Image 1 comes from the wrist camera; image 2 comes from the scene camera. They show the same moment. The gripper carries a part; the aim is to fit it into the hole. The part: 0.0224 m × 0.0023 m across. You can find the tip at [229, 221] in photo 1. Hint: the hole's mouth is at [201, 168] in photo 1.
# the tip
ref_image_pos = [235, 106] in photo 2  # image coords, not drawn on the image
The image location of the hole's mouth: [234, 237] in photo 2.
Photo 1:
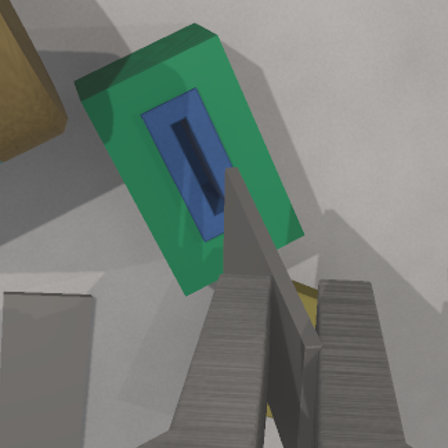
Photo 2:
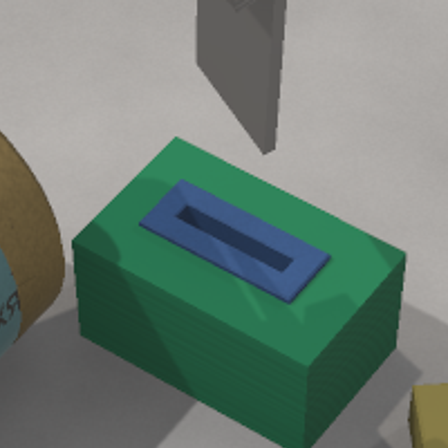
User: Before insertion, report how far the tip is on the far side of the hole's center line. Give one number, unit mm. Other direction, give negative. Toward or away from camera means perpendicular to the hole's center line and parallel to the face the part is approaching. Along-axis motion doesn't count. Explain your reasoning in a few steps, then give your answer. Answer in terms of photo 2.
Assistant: Photo 2: tip at [235, 106], hole at [234, 237]
Photo 1: tip at [229, 221], hole at [201, 168]
Let g be the gap along the axis, d the offset away from photo 2's camera, and s the offset to the right in photo 2
s ≈ -0.1 mm
In photo 2 it looks 21.7 mm out along the axis: 0.68 g + 0.73 d = 21.7
In photo 1 it looks -1.7 mm across the axis (right is positive): 0.92 d + 0.4 s = -1.7
Solving: g = 33.8 mm, d = -1.8 mm
So: -1.8

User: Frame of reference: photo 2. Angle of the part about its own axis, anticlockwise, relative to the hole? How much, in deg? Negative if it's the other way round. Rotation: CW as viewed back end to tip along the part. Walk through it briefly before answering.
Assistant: Across its tip, its midline runs from [229, 109] to [241, 103]
Matched to the hole, that would run from [231, 111] to [239, 102]
So it's rolled about 24° clockwise
So: -24

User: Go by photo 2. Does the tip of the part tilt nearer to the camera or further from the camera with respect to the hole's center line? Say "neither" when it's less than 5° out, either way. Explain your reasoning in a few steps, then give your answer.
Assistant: If it were straight, the part would be seen about 47° from end-on
It's seen about 39° from end-on
Its back end leans 47 - 39 = 8° nearer to the camera, so its tip points further from the camera
So: further

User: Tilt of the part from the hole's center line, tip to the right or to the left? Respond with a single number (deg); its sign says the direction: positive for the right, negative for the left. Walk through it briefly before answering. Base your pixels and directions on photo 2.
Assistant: Tip at [235, 106]
20 mm back along its center line: [238, 25]
If it were straight, that would be at [235, 12]
The difference has a component of 3.0 px to the right
At about 6.23 px/mm, that's 3.0 / 6.23 = 0.5 mm
Its back end leans asin(0.5 / 20) = 1° that way, so its tip points to the left
So: -1

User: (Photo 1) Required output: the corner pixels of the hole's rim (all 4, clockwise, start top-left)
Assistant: [170, 125], [186, 118], [229, 209], [215, 216]

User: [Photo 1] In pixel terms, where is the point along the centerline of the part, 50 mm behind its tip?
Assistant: [290, 371]

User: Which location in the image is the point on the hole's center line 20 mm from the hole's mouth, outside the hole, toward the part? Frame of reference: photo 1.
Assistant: [219, 193]

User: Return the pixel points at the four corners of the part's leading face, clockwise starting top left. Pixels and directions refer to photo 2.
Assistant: [195, 63], [207, 58], [275, 150], [263, 156]

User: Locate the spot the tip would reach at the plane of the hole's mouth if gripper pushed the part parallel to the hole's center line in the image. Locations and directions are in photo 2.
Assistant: [233, 244]

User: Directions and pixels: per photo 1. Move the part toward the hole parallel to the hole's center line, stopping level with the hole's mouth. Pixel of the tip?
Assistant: [196, 175]
